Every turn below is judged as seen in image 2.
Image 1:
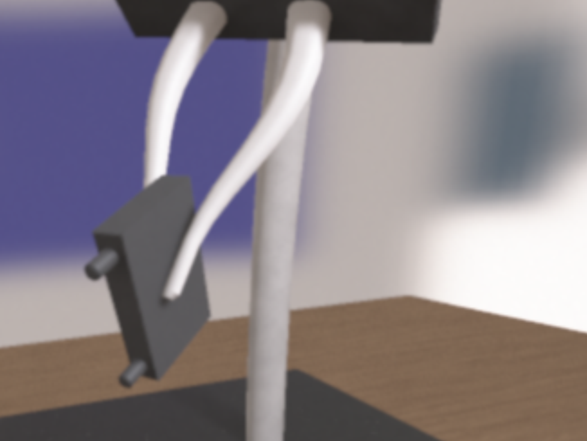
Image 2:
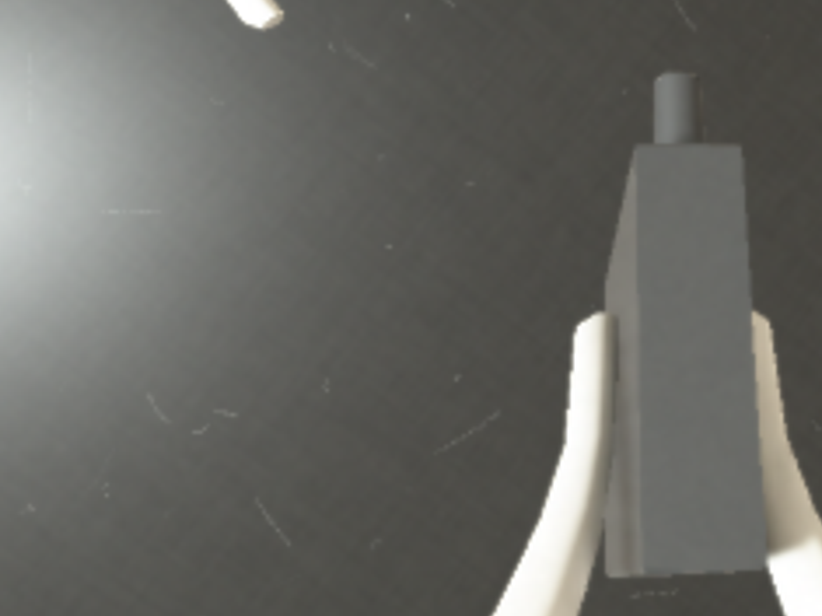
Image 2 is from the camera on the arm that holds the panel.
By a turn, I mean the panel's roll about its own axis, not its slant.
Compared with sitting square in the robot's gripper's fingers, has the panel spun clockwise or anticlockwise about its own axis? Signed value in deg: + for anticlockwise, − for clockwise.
-7
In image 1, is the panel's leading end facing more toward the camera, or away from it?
toward
